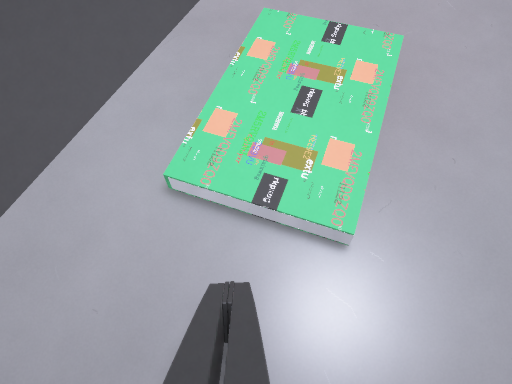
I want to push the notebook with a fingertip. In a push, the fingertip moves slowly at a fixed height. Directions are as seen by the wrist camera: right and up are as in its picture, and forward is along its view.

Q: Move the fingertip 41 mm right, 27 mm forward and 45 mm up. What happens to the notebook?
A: It slides, and turns counterclockwise by about 15° (seen from above).

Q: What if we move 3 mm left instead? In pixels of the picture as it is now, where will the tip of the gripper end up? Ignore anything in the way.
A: (222, 299)

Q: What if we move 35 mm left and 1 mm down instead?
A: (133, 303)
